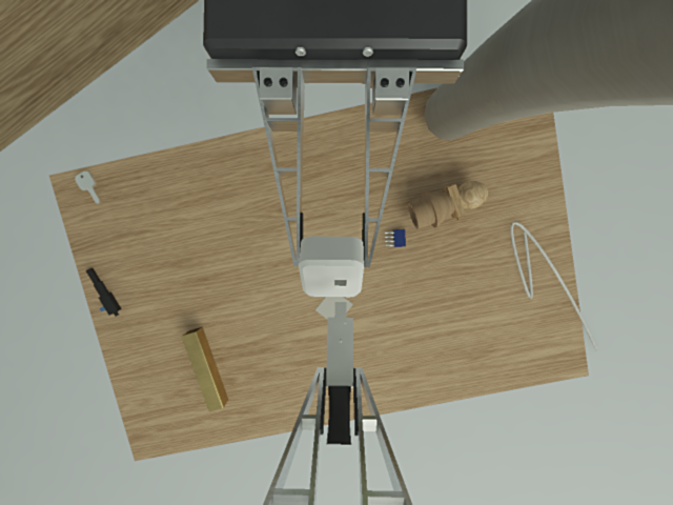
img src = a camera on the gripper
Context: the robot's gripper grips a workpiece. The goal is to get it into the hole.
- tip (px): (340, 304)
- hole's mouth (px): (340, 282)
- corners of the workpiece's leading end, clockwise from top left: (334, 301), (346, 302), (346, 306), (335, 306)
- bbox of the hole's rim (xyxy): [334, 279, 346, 286]
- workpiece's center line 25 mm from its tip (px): (340, 356)
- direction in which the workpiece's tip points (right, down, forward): [0.02, -0.86, 0.51]
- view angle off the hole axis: 60 deg
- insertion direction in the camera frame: [0.02, -0.82, 0.57]
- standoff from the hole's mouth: 12.0 mm
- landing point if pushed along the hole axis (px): (340, 282)
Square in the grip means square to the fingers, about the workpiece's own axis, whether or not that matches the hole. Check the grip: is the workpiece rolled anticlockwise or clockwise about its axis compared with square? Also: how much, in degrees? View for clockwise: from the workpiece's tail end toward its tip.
Unclear from this view: probably between 27 deg clockwise and 16 deg anticlockwise. I'd look again from closer, or from another side.
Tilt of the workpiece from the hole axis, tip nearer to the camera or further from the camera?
nearer
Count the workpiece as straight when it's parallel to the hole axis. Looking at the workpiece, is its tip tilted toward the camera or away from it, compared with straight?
toward
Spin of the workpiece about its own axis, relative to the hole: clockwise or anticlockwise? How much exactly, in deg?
Can't tell exactly from this view: probably between 22 deg clockwise and 21 deg anticlockwise. I'd look again from closer, or from another side.
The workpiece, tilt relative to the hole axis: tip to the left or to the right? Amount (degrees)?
0 deg
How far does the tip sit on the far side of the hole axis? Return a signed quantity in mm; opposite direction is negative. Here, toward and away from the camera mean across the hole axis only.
0.0
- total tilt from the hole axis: 4 deg
